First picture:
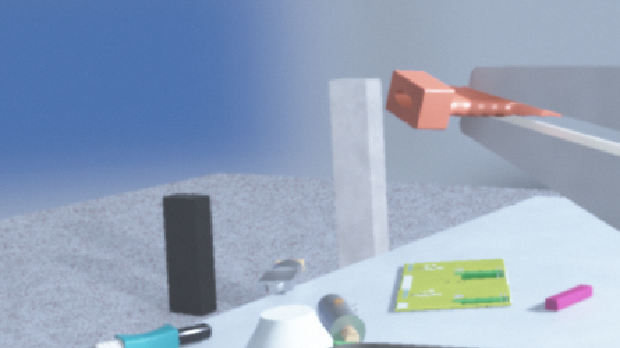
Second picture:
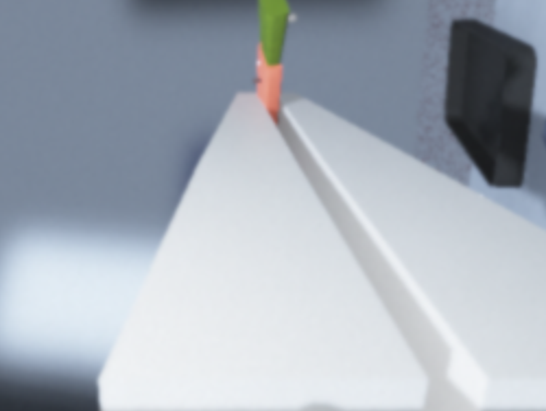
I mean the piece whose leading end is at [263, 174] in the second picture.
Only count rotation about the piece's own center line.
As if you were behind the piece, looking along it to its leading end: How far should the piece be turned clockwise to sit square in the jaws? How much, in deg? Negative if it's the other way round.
6.0
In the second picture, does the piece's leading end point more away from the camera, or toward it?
away
